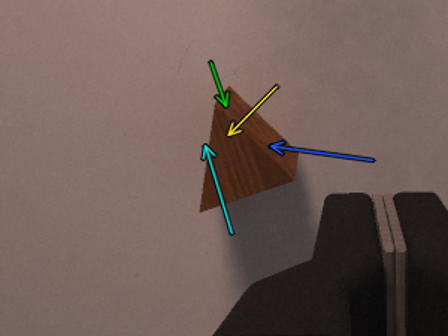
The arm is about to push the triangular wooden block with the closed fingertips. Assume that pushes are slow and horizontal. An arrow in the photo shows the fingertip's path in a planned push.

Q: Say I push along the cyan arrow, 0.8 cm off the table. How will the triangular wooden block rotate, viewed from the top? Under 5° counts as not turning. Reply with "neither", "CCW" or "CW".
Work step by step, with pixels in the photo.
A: The push goes from [232, 233] to [205, 145].
In the photo, it goes mostly up.
The center of mass is at [242, 152]. Projected to the push's height, it's at [245, 144].
The push's line passes left of the center of mass.
Pushing up, left of the center of mass, turns it clockwise.
Answer: CW
